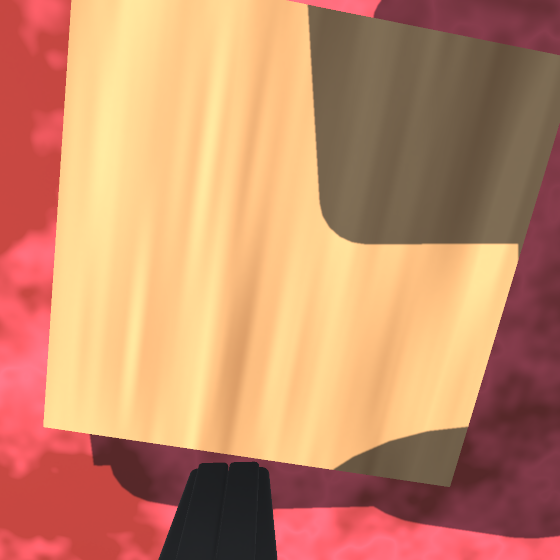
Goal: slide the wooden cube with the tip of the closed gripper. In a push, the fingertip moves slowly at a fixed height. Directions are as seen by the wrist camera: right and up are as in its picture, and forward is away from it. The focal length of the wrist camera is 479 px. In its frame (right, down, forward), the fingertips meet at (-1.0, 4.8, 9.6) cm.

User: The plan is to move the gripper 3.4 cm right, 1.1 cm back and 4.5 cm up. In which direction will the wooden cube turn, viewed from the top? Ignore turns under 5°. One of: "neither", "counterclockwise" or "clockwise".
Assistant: counterclockwise
